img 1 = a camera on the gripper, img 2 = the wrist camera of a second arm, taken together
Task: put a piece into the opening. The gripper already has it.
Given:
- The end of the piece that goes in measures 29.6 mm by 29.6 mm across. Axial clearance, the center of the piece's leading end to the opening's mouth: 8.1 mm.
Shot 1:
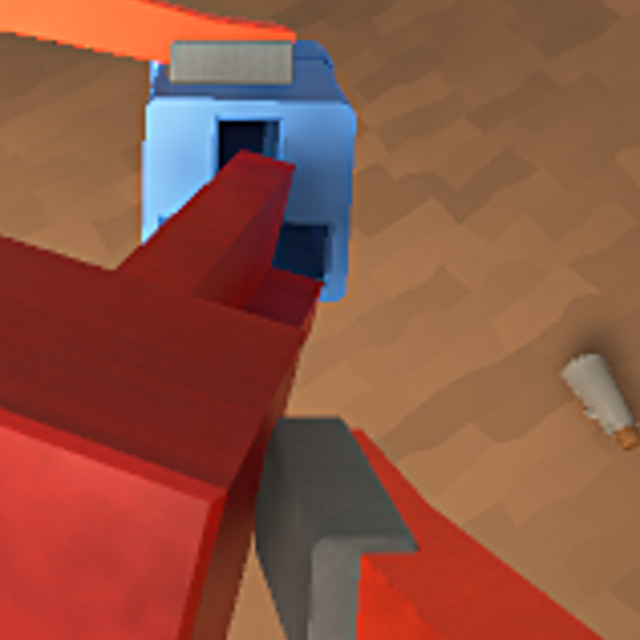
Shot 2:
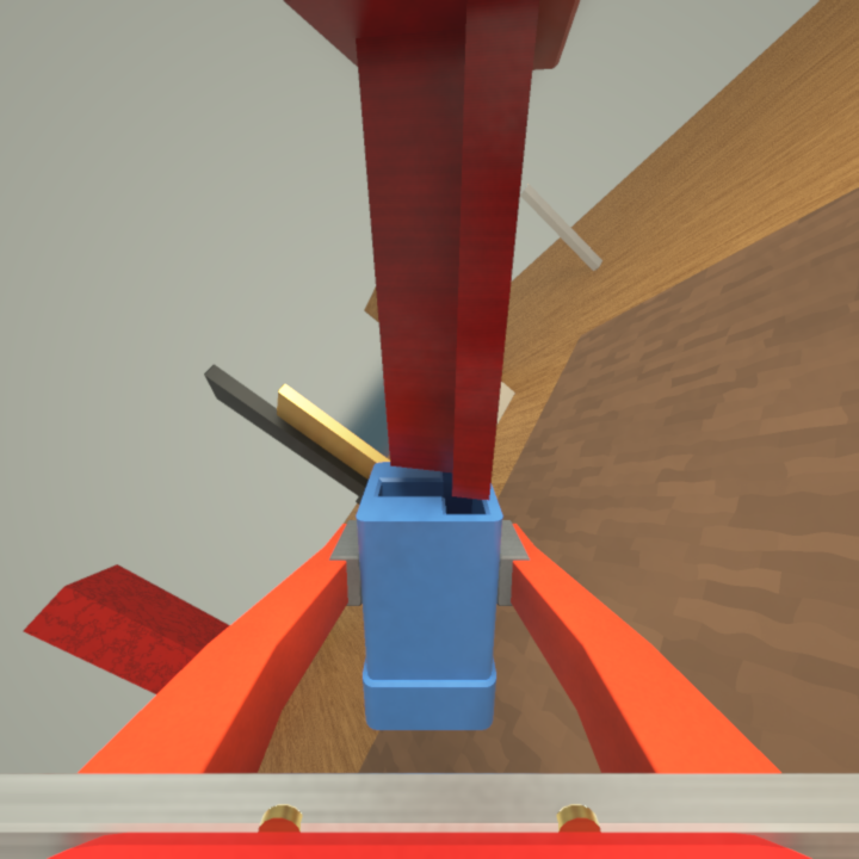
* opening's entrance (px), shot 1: (246, 201)
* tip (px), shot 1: (250, 233)
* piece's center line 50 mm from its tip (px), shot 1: (179, 322)
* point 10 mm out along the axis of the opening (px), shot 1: (247, 215)
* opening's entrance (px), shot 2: (429, 486)
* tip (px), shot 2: (442, 461)
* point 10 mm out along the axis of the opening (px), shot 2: (429, 456)
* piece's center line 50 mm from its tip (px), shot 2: (444, 286)
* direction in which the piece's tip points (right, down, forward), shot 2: [0.01, 0.85, 0.52]
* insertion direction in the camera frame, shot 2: [0.00, 0.95, 0.31]
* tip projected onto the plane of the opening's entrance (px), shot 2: (442, 485)
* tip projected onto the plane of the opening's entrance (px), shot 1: (249, 220)
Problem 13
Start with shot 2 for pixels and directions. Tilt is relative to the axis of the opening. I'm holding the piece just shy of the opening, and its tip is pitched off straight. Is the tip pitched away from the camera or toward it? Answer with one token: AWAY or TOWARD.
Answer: AWAY
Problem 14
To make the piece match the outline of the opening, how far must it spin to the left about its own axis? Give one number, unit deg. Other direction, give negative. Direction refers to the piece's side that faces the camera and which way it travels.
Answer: -11
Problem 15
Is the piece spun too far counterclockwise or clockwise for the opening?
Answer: Clockwise
